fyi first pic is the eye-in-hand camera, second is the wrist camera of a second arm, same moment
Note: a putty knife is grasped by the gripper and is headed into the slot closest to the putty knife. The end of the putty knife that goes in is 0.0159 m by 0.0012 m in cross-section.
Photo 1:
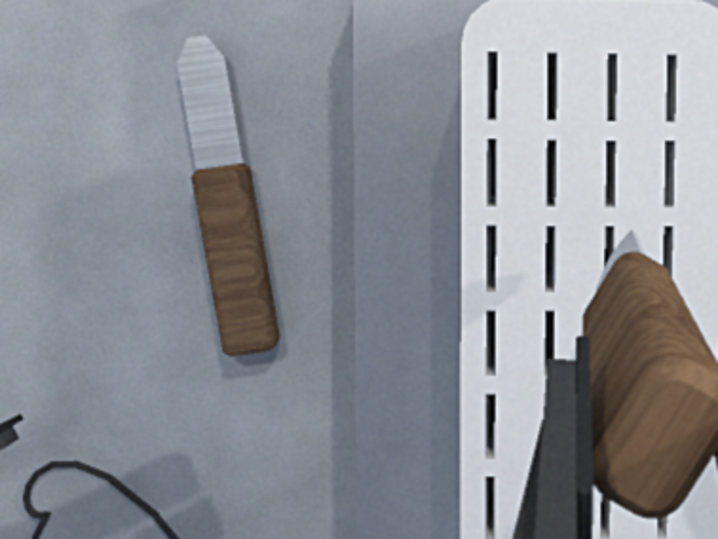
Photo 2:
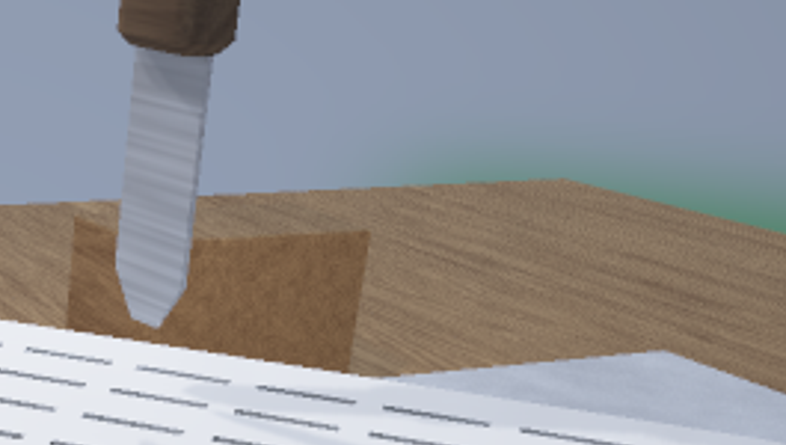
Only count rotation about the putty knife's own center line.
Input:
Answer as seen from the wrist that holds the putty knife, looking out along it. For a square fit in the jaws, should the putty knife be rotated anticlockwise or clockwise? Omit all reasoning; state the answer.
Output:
Anticlockwise
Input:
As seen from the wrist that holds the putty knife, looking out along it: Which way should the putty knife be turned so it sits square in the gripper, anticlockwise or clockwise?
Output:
Anticlockwise
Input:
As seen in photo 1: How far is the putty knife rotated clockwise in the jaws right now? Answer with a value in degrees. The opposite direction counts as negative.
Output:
30.2
